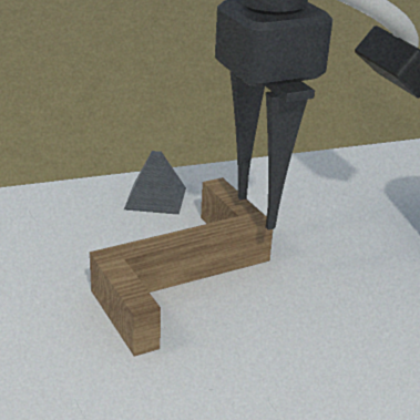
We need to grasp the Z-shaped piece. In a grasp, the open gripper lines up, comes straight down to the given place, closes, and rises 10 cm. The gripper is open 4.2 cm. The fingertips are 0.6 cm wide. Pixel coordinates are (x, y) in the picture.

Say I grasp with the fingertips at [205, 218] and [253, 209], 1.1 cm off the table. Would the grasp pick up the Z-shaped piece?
Yes
